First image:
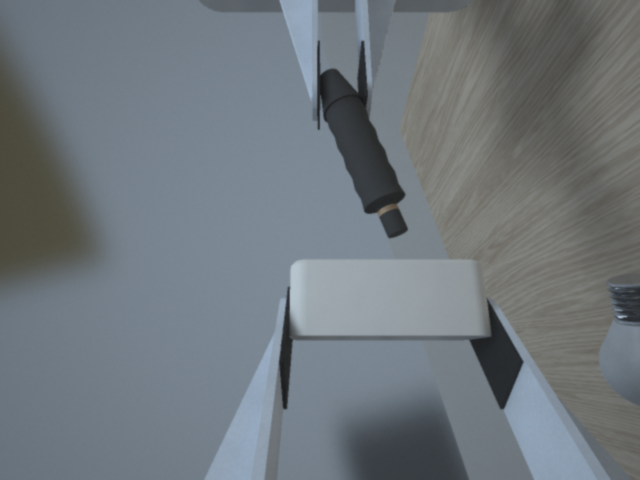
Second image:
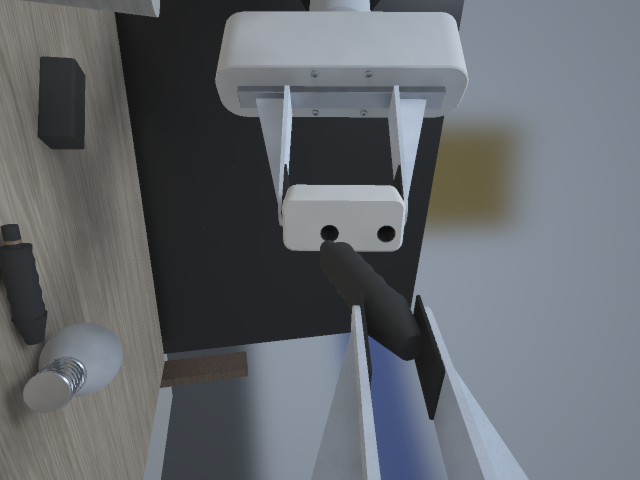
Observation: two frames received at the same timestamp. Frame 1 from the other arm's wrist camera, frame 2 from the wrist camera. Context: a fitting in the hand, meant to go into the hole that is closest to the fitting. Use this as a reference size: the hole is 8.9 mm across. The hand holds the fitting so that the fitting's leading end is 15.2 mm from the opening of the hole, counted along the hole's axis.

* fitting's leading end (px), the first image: (398, 233)
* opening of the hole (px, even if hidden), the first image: (398, 271)
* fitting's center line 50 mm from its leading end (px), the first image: (351, 127)
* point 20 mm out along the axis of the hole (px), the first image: (395, 221)
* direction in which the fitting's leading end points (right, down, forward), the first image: [0.33, 0.90, -0.29]
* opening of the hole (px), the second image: (329, 233)
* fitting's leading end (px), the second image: (327, 247)
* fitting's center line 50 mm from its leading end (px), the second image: (372, 301)
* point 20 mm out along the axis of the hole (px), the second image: (329, 249)
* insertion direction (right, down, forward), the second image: [0.02, -0.40, 0.91]
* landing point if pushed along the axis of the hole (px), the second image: (327, 235)
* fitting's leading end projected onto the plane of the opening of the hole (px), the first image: (400, 272)
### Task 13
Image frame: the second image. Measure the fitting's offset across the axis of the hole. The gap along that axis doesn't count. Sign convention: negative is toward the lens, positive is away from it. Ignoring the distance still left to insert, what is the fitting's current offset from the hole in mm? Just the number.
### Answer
1
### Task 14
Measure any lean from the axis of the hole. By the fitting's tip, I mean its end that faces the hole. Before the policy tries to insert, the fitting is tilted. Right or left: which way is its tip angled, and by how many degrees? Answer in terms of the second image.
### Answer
Left, 19.5 degrees
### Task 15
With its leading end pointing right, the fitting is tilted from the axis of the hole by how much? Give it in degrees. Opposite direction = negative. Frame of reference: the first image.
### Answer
19.0
